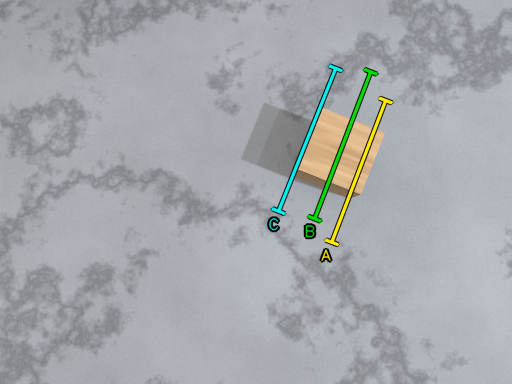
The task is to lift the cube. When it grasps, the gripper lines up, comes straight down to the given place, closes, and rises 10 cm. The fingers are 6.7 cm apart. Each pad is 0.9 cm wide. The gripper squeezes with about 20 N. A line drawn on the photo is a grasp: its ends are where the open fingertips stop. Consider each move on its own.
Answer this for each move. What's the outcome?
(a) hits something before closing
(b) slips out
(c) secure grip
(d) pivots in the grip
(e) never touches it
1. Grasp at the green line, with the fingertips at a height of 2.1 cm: c
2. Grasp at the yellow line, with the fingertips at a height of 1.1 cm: c
